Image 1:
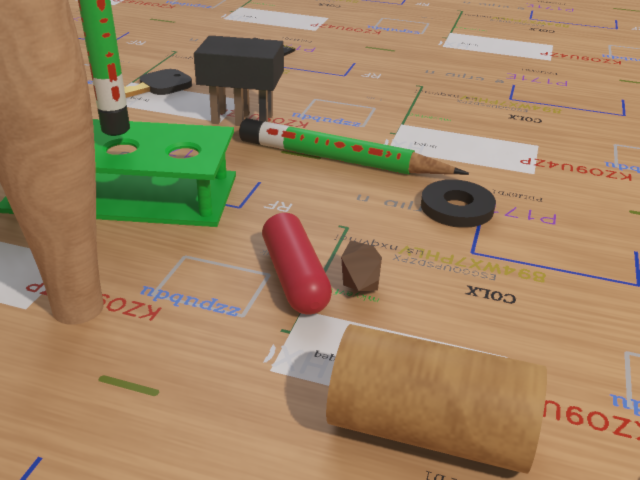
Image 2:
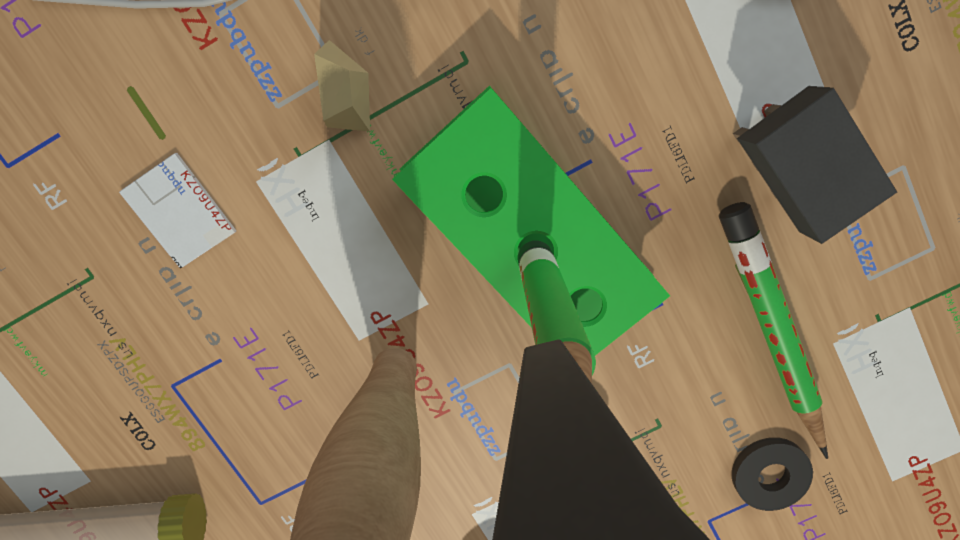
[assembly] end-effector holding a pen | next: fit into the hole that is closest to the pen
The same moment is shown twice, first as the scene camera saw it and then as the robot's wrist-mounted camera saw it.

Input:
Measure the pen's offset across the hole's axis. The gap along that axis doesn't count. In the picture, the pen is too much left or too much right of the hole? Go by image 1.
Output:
Too much left
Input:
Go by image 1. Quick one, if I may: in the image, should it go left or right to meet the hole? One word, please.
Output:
right
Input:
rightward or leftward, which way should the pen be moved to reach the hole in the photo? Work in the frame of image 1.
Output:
rightward
